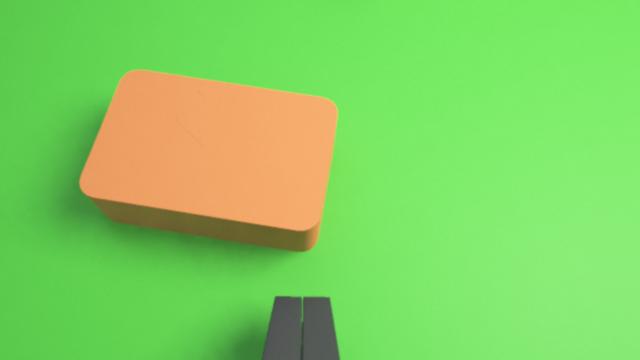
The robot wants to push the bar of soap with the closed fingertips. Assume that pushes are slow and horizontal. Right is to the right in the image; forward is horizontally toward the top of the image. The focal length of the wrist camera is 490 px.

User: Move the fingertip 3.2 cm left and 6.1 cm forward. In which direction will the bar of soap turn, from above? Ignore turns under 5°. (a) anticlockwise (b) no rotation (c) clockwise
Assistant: a

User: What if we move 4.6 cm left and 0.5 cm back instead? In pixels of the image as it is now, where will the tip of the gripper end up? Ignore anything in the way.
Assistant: [158, 328]

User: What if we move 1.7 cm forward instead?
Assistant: [302, 262]

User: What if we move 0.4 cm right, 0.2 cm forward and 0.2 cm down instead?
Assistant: [313, 308]

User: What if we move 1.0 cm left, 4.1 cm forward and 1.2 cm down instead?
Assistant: [278, 210]
